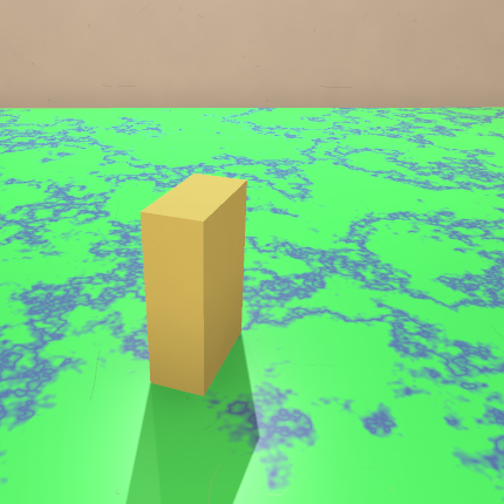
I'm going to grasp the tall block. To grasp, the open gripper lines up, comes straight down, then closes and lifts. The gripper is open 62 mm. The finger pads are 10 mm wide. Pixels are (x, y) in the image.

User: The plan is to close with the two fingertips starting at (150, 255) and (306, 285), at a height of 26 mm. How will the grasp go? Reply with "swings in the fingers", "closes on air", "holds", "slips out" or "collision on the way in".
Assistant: holds
